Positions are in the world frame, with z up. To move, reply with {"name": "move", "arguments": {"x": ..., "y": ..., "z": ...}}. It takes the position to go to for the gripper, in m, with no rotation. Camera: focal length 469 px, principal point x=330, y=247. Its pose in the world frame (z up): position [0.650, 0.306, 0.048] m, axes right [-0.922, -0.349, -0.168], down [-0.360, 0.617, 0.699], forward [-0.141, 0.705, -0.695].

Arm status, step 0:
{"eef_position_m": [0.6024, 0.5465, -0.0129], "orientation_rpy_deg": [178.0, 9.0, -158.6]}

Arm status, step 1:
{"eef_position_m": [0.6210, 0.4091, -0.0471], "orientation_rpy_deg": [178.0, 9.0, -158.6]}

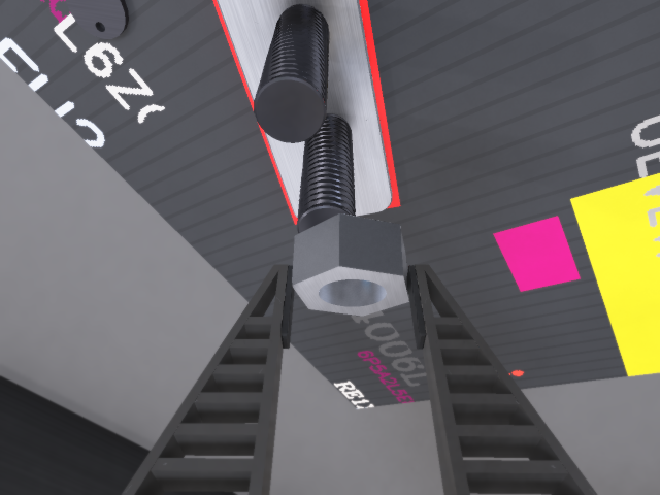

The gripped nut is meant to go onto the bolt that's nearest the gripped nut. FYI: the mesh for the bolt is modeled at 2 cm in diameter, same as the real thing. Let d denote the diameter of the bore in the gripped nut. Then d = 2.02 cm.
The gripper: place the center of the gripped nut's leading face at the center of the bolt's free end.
{"name": "move", "arguments": {"x": 0.6293, "y": 0.4135, "z": -0.0536}}
